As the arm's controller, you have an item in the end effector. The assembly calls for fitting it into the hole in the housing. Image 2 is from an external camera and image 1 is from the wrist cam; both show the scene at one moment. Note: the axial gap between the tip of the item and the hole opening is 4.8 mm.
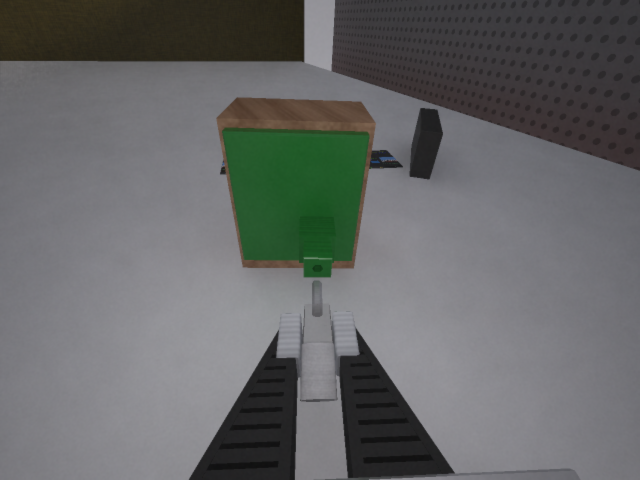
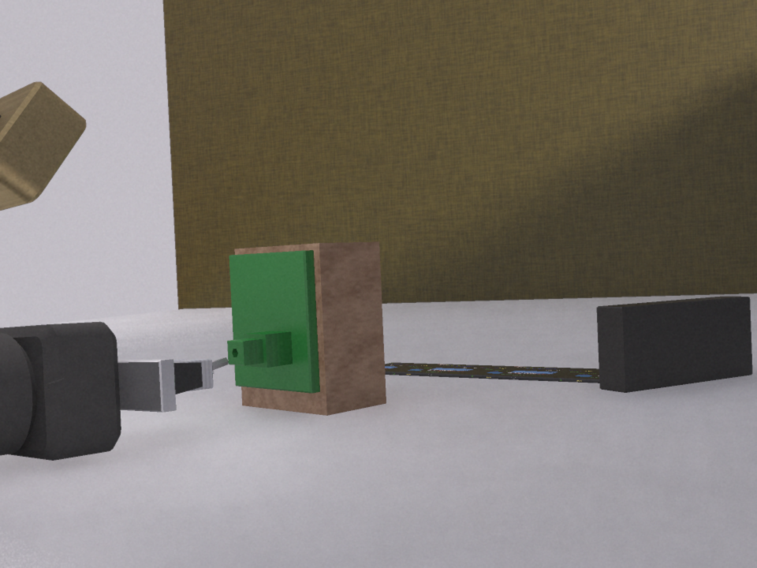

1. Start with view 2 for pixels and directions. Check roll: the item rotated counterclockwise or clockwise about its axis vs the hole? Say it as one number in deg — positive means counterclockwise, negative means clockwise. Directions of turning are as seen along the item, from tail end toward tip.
3
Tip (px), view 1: (316,282)
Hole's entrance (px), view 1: (317,268)
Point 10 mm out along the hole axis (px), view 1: (318,287)
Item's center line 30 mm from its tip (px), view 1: (318,364)
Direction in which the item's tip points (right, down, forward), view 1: [-0.02, -0.75, 0.66]
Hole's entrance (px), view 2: (235,353)
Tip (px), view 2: (225,360)
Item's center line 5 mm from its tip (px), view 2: (216,364)
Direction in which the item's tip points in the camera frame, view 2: [0.67, -0.24, 0.71]
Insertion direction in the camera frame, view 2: [0.69, -0.05, 0.72]
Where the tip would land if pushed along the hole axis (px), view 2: (234,359)
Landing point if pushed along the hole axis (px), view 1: (316,273)
